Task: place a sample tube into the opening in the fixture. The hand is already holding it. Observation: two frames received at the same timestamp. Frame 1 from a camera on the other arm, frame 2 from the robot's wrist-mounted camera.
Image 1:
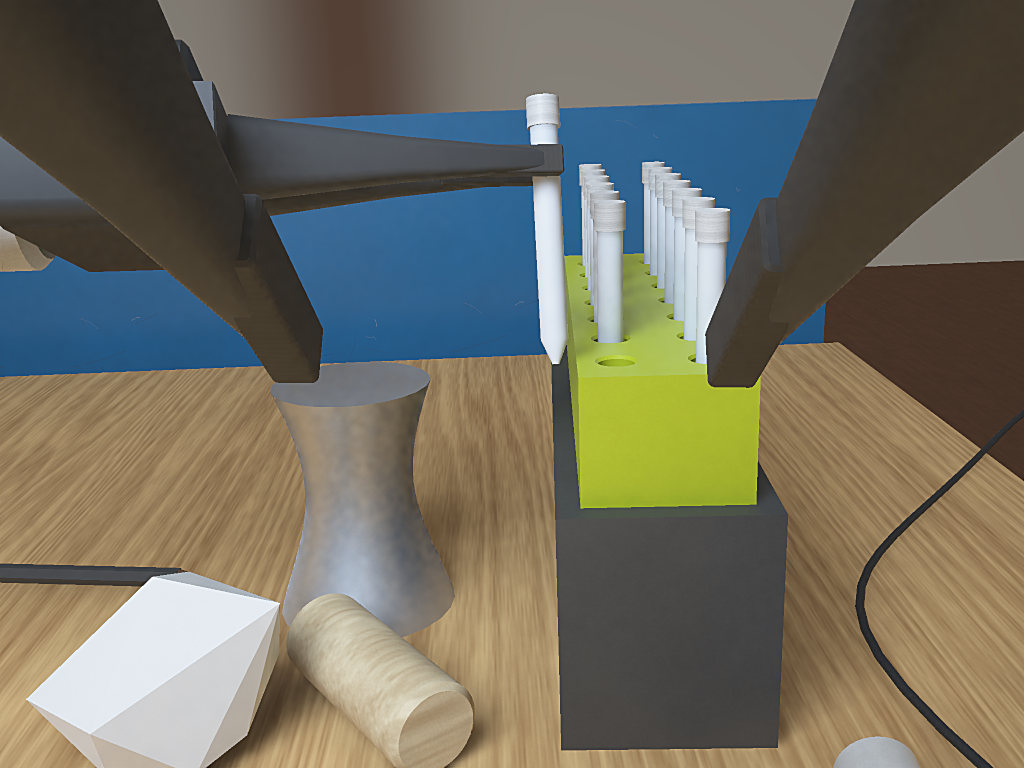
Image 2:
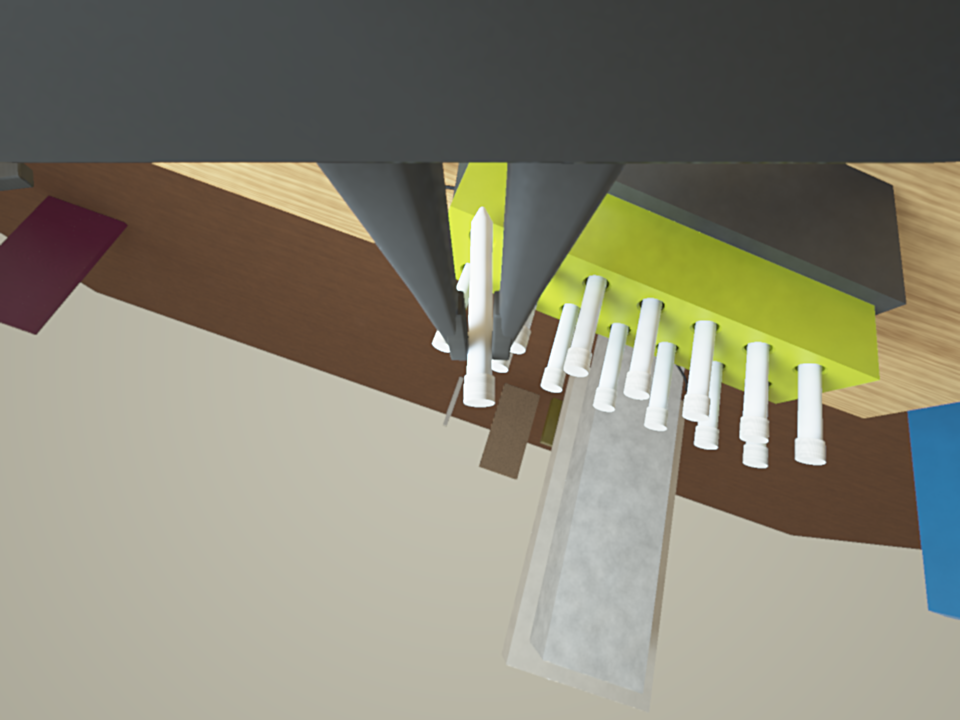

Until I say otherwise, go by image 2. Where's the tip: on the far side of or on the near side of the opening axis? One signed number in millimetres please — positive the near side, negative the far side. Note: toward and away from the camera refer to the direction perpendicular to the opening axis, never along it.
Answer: 17.5
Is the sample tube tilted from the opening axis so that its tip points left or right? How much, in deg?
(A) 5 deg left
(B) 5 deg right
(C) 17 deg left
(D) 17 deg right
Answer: C
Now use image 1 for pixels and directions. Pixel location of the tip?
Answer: (555, 364)
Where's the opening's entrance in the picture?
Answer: (616, 360)
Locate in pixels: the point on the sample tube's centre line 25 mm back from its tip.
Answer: (551, 277)
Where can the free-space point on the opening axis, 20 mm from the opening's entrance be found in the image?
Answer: (616, 293)
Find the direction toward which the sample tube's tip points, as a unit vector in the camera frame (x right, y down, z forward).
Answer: [0.05, 1.00, 0.00]
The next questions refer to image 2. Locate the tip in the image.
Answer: (482, 209)
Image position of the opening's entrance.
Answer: (482, 239)
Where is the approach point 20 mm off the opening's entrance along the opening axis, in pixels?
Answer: (467, 276)
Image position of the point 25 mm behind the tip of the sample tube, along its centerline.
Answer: (481, 263)
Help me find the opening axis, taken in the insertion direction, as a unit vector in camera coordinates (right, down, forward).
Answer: [0.30, -0.88, 0.36]
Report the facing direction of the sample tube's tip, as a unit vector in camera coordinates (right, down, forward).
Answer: [0.02, -0.94, 0.34]
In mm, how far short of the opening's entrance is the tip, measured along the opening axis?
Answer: 0.4 mm
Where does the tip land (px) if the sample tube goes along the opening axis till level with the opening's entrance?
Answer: (483, 208)
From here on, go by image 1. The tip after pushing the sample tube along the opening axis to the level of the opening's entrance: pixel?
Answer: (555, 365)
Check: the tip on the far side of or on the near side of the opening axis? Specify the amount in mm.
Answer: 4.0 mm to the near side
